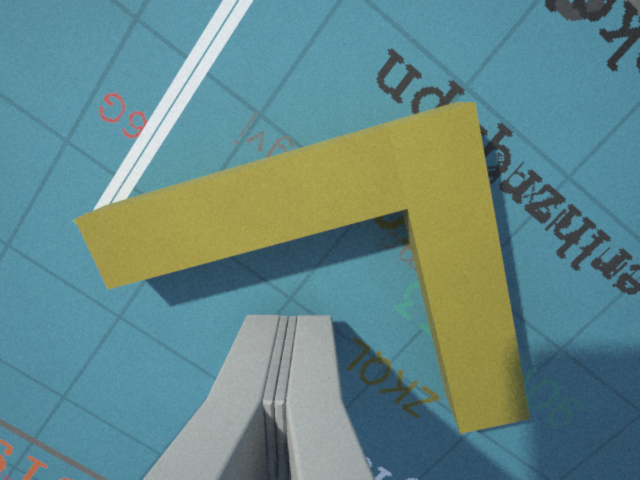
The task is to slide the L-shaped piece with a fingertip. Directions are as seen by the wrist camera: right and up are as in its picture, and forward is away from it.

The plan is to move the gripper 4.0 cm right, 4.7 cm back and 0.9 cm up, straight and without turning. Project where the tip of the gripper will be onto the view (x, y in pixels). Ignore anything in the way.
(551, 372)

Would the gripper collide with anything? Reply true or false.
false
